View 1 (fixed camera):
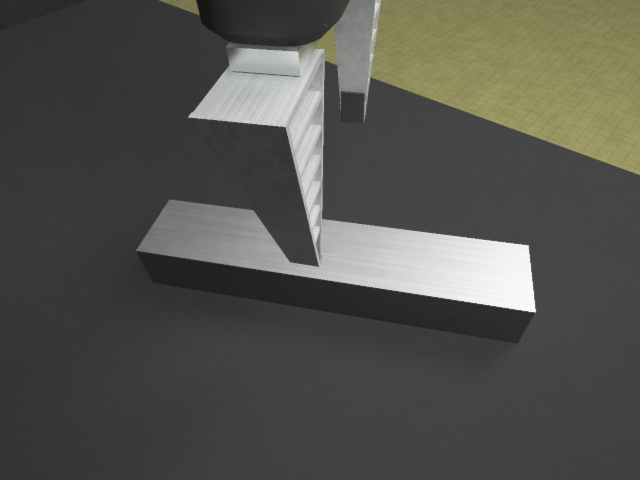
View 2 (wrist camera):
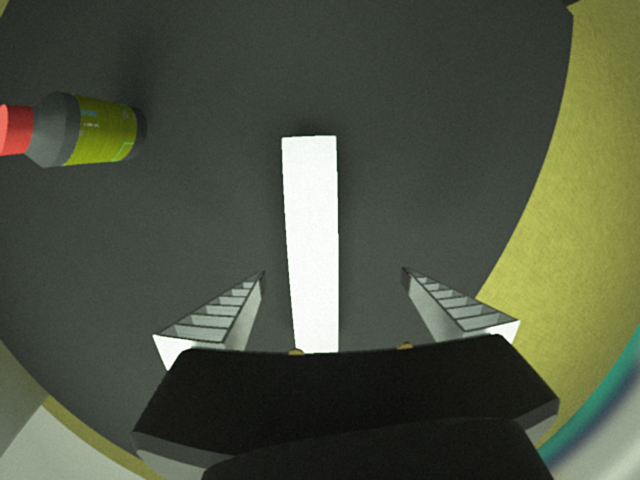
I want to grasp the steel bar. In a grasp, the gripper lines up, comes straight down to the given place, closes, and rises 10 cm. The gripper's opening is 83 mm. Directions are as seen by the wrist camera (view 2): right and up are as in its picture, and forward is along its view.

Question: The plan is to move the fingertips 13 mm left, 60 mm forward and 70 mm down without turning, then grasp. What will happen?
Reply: It swings in the fingers, since they grip too far from its center of mass.

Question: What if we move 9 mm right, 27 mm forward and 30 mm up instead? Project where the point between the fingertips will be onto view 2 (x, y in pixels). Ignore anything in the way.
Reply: (344, 228)

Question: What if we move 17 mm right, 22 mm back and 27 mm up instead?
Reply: (370, 231)

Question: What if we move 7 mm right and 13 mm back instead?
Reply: (348, 280)

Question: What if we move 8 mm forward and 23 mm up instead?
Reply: (334, 239)
